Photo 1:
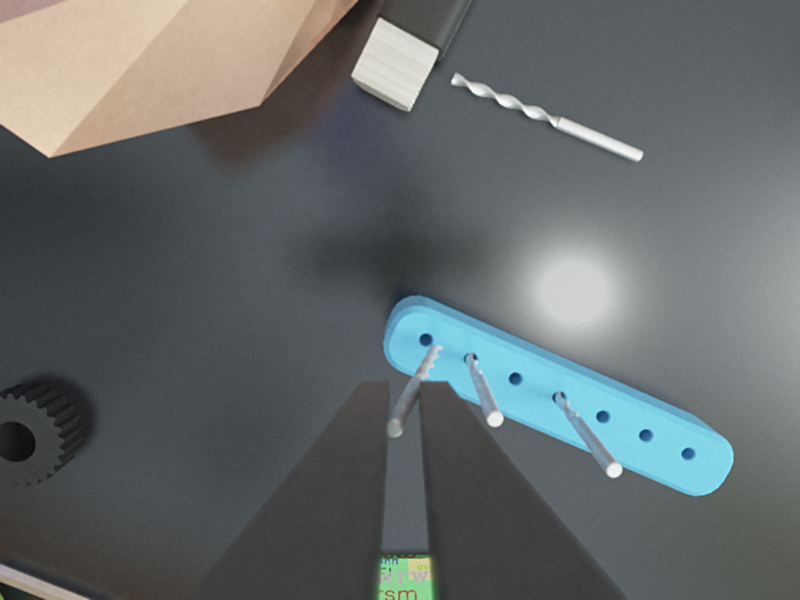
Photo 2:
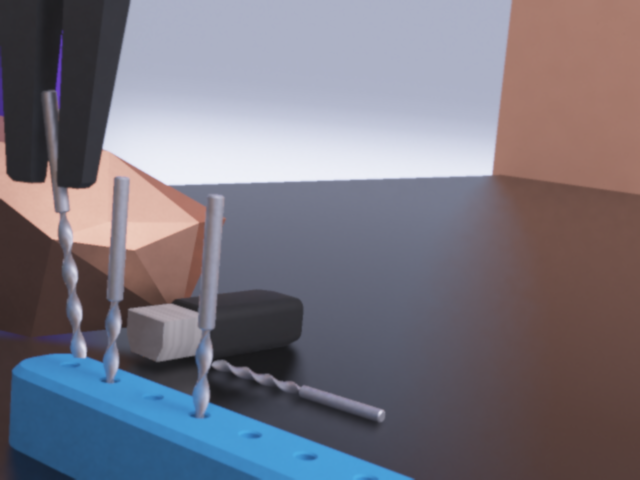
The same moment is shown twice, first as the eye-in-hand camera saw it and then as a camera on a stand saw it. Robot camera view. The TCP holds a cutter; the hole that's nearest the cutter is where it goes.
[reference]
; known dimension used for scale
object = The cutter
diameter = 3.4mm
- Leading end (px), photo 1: (436, 347)
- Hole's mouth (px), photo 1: (425, 340)
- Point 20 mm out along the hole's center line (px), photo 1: (428, 359)
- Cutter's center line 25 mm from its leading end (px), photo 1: (422, 373)
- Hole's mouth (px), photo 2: (70, 364)
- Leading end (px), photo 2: (79, 357)
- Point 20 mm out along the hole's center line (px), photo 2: (74, 278)
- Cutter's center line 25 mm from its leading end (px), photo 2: (66, 247)
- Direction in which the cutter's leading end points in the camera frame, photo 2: [0.09, 0.99, 0.10]
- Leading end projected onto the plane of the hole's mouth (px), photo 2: (78, 368)
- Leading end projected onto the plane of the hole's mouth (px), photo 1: (436, 344)
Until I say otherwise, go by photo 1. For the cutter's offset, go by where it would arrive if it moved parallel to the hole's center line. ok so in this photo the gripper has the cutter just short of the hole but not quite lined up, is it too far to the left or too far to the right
too far to the right
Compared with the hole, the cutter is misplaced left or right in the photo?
Right
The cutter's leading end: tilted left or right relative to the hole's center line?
Right
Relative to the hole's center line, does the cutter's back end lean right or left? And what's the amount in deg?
10.8° left
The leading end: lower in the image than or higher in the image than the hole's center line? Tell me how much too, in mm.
1 mm lower
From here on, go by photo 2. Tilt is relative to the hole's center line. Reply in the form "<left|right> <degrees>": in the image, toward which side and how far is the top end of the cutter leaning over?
left 9.4
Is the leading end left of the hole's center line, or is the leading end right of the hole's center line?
Right
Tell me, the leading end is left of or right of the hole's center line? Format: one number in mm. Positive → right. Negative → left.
2
